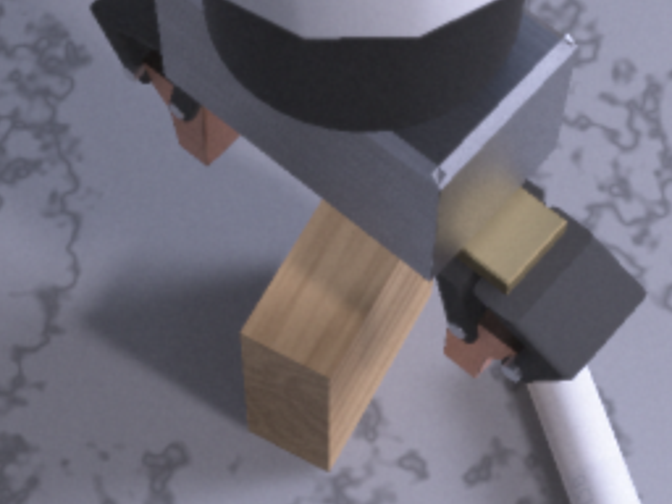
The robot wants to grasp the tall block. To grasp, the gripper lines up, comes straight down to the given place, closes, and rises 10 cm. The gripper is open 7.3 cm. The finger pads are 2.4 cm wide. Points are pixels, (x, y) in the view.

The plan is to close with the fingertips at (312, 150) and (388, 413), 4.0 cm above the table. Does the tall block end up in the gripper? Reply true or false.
true
